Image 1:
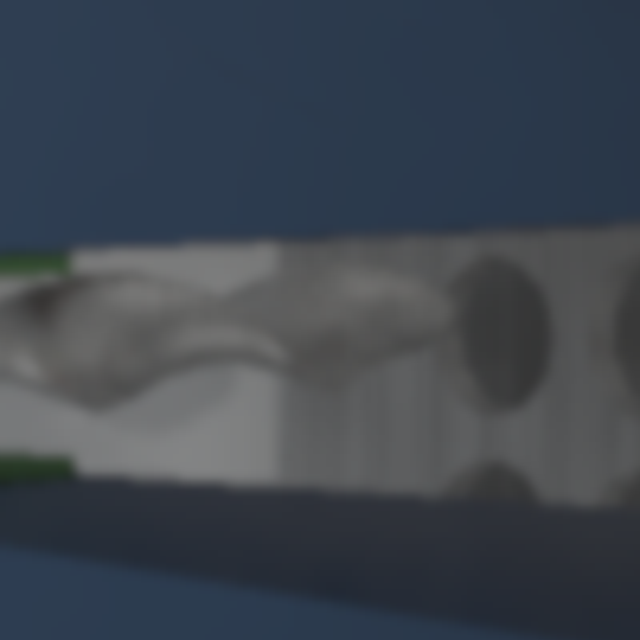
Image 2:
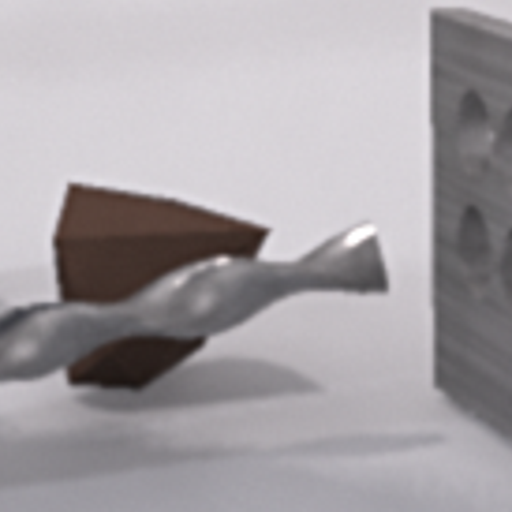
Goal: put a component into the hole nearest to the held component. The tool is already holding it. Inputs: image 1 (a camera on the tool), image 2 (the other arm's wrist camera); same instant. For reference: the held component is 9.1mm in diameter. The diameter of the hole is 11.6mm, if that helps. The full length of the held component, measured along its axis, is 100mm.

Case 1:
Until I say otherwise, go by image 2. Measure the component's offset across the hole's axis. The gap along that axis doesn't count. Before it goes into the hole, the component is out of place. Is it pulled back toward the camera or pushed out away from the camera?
Pushed out
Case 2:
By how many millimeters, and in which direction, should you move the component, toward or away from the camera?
1.3 mm toward the camera
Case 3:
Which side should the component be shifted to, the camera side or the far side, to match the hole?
The camera side, 1.3 mm.
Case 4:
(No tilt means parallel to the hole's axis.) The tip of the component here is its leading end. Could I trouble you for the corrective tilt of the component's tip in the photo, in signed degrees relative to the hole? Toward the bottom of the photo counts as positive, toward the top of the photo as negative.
+9°
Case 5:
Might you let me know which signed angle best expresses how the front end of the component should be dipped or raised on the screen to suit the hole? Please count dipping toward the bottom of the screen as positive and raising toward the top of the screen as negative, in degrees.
+9°
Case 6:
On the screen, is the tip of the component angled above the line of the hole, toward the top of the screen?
Yes
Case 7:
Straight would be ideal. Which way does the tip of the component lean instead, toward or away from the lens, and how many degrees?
Toward the lens, 2°
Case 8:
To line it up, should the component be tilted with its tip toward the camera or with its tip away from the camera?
Tilt it 2° with its tip away from the camera.
